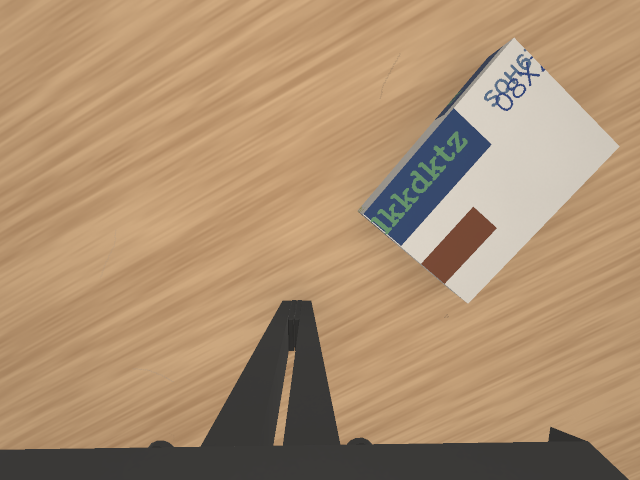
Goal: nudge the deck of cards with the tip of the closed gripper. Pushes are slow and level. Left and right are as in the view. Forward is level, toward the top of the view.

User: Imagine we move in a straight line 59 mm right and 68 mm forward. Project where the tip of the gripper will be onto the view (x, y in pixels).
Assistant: (425, 173)

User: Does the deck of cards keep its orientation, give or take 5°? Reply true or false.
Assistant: false

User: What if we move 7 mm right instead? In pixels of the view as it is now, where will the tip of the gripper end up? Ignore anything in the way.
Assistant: (311, 313)

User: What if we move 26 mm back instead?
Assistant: (298, 362)
